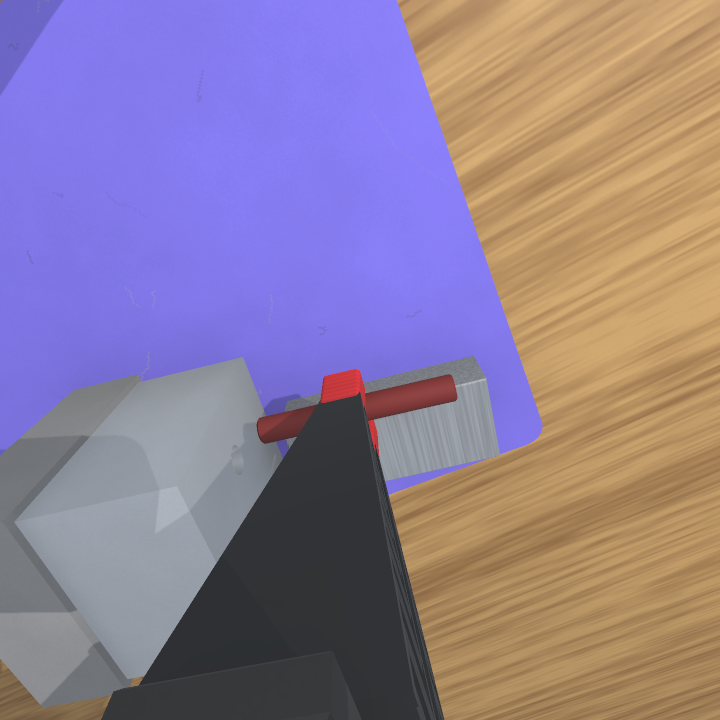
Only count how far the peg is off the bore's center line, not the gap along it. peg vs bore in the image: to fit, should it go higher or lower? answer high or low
low
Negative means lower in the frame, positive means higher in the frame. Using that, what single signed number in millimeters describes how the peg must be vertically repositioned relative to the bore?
-8.3 mm
